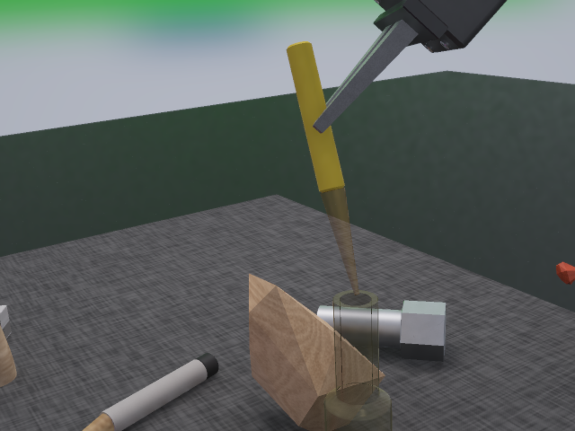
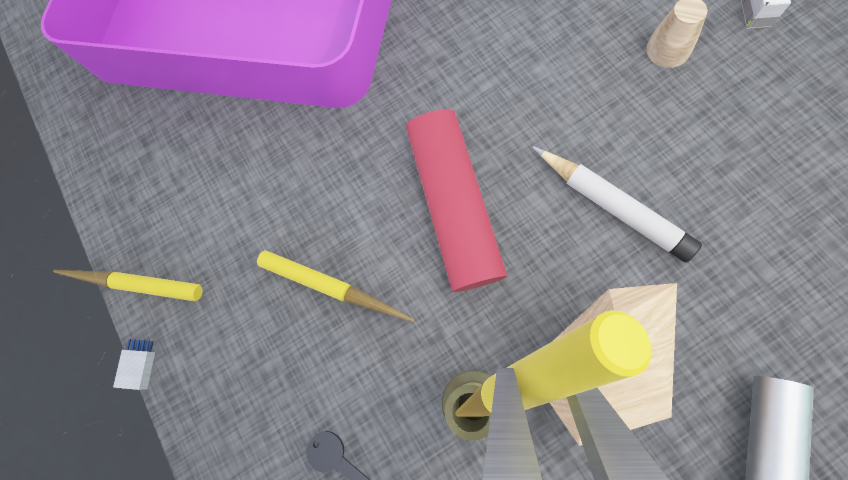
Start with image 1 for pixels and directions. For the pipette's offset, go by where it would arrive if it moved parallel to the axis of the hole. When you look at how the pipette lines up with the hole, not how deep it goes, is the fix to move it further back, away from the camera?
Yes
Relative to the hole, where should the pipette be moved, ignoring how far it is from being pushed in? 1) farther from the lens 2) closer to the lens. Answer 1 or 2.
1
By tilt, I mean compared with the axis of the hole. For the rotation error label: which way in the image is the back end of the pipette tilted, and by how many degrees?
Left, 12°
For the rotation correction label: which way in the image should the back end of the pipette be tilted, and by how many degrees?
Right, 12°
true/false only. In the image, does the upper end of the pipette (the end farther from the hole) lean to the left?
true
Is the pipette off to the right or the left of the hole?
It's off to the right.
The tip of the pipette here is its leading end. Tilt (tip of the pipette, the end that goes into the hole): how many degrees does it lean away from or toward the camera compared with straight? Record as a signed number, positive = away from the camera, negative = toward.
-17°
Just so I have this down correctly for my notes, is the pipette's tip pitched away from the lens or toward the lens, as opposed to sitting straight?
Toward
